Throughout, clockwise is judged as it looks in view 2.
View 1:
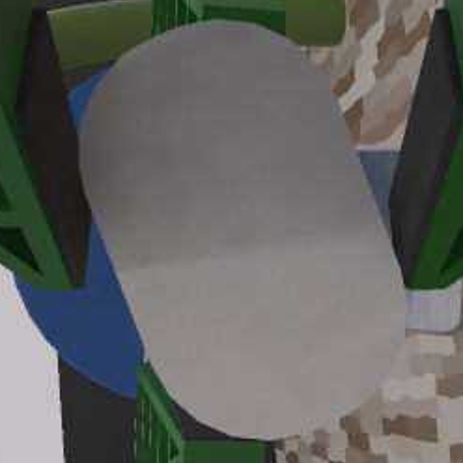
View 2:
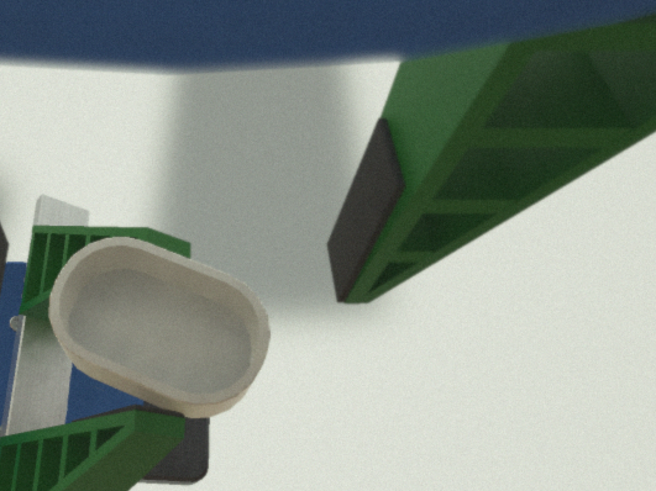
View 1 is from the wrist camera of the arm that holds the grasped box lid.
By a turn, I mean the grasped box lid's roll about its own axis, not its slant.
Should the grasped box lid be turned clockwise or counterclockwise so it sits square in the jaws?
Counterclockwise
